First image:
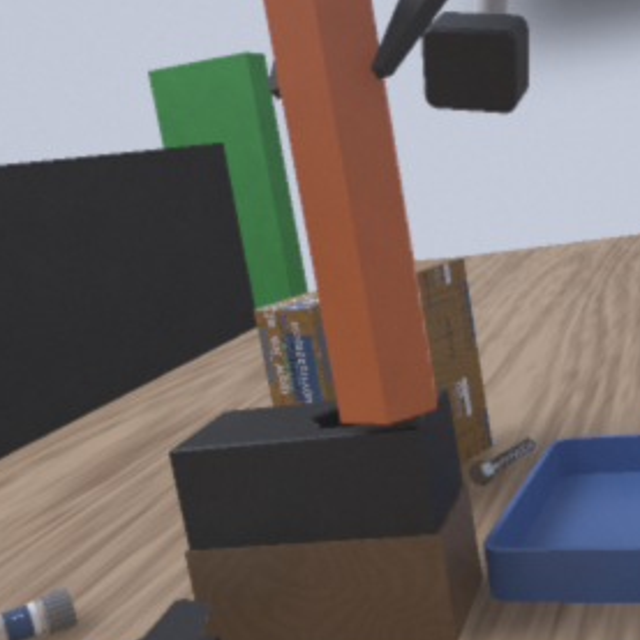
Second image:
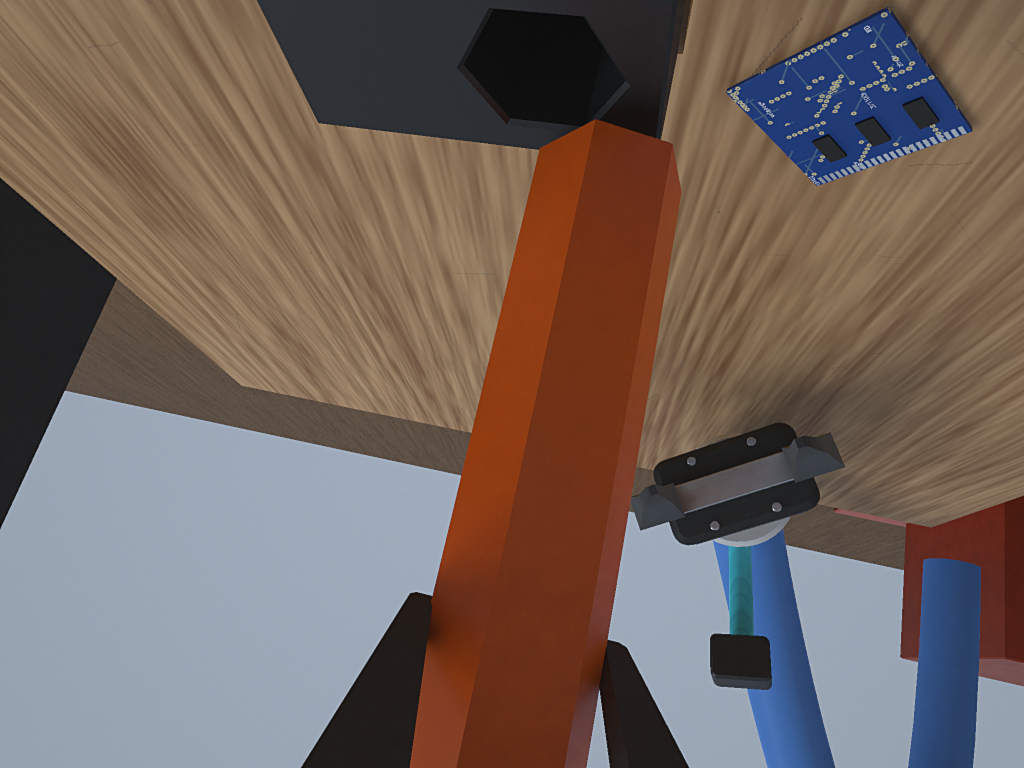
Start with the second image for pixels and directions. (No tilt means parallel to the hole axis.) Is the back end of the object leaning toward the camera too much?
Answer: No
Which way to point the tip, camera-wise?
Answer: Away from the camera.
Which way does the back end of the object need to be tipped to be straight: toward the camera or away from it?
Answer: The back end needs to be tipped toward the camera.
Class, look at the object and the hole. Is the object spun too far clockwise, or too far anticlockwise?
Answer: clockwise
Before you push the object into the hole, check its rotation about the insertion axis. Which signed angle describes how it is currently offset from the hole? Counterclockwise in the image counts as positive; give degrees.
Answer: -18°
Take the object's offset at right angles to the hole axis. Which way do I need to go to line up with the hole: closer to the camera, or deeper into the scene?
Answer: Closer to the camera.
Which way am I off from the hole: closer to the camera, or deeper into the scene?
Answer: Deeper into the scene.
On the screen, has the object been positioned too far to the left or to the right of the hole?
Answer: It has been positioned too far to the right.
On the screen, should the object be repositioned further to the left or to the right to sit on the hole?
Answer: It should be repositioned further to the left.
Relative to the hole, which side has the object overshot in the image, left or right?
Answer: Right
